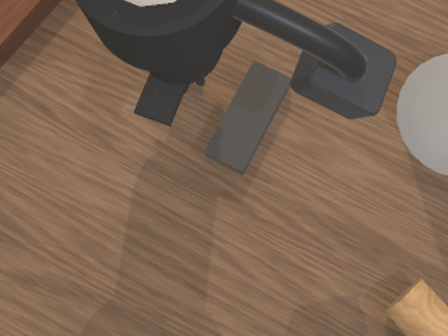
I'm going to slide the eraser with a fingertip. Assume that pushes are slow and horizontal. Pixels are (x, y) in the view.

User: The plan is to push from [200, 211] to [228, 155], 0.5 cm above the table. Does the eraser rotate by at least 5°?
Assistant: No.
